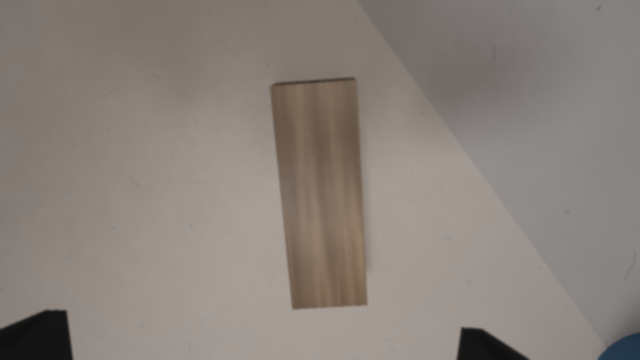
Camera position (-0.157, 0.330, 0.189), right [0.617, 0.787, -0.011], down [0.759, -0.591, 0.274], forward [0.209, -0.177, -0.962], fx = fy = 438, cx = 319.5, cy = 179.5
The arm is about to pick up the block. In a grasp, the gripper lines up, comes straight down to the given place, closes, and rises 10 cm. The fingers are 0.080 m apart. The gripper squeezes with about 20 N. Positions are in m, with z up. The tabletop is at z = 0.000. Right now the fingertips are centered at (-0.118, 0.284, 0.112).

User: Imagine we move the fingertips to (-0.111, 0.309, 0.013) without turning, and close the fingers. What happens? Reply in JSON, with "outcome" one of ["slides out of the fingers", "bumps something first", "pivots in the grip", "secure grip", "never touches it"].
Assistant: {"outcome": "secure grip"}

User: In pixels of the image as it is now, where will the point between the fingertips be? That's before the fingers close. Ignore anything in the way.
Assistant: (353, 176)

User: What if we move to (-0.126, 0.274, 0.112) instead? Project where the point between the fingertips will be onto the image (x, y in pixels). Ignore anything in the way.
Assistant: (203, 349)

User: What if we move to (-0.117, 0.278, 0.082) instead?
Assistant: (263, 295)

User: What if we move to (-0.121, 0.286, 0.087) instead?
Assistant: (274, 276)
